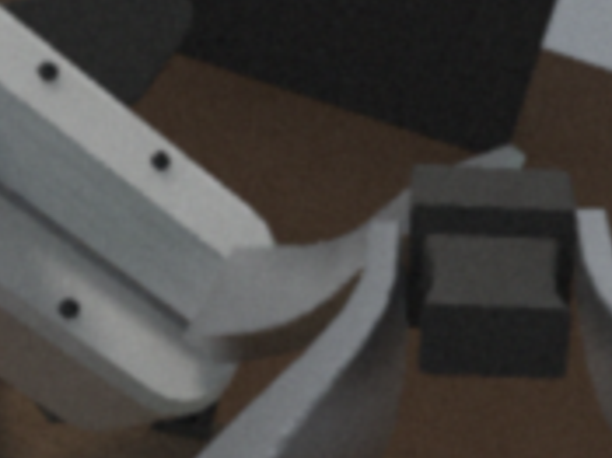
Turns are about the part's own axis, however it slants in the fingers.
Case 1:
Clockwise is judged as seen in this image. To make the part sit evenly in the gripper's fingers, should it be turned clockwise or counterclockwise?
Counterclockwise
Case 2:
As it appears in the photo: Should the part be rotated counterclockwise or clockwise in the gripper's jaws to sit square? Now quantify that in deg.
6 degrees counterclockwise
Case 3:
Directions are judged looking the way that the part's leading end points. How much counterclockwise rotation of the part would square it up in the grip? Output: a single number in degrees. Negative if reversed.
+6
